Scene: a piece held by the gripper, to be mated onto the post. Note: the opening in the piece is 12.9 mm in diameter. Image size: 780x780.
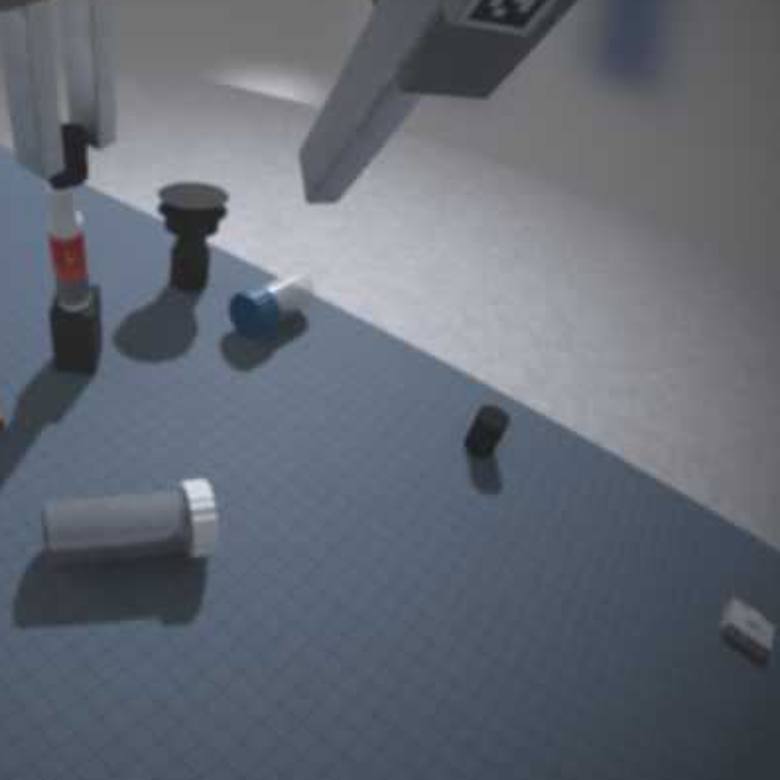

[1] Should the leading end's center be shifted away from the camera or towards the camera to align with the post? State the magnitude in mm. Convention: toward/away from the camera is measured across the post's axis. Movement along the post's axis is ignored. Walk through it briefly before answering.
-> Leading end at (67, 177), post at (60, 185)
Gap along the axis ≈ 6.6 mm
Pushed straight on, it lands at (69, 190)
Its miss has a component of 5.8 px towards the camera
Scale that way ≈ 1.31 px/mm
Offset = 5.8 / 1.31 = 4.4 mm
So: 4.4 mm away
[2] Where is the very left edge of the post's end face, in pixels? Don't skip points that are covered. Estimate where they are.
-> (46, 187)
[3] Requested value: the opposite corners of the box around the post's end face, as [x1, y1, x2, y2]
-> [46, 178, 73, 193]
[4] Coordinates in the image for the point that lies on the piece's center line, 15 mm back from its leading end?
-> (65, 145)
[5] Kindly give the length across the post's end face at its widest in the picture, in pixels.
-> 26
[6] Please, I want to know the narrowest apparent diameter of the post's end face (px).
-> 14
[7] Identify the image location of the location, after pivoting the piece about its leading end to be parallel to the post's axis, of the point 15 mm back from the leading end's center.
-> (64, 145)
